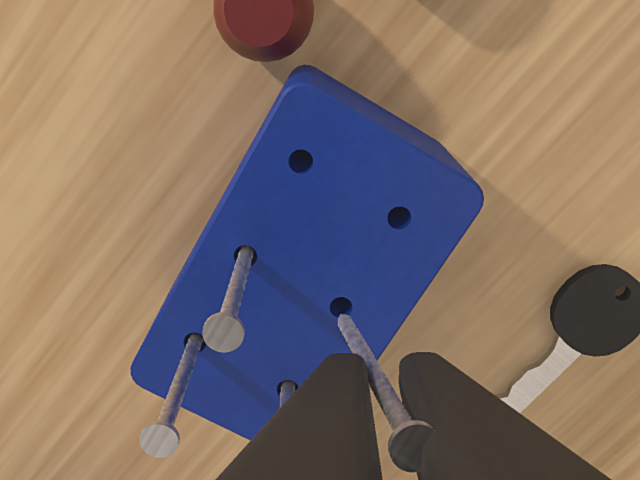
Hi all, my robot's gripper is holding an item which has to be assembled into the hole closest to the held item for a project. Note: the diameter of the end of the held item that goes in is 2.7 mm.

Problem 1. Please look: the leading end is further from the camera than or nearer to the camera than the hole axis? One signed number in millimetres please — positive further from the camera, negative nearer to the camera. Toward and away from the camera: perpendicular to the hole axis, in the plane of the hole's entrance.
-1.7

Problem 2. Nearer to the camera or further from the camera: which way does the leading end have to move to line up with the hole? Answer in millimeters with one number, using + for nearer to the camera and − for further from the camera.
-1.7

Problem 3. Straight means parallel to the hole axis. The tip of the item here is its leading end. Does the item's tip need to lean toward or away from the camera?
It needs to lean toward the camera.

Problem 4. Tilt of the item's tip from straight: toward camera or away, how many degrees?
Away, 6.4°

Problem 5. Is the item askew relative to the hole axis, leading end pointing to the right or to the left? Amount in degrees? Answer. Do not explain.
Left, 8.5 degrees

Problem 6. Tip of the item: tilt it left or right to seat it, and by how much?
Right by 8.5°

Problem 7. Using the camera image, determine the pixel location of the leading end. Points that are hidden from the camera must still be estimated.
(341, 314)

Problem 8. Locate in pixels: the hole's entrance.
(341, 307)

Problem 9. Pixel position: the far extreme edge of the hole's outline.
(341, 317)

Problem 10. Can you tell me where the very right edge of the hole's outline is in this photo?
(352, 306)

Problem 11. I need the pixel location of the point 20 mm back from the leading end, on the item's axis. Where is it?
(363, 355)

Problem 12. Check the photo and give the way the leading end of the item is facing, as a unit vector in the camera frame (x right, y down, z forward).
[-0.14, -0.21, 0.97]

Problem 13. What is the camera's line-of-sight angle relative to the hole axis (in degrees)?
24.6 degrees

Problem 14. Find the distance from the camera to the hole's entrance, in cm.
13.2 cm

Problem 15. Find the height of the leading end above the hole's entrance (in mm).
6.9 mm

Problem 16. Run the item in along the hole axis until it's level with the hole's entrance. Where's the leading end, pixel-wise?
(339, 299)
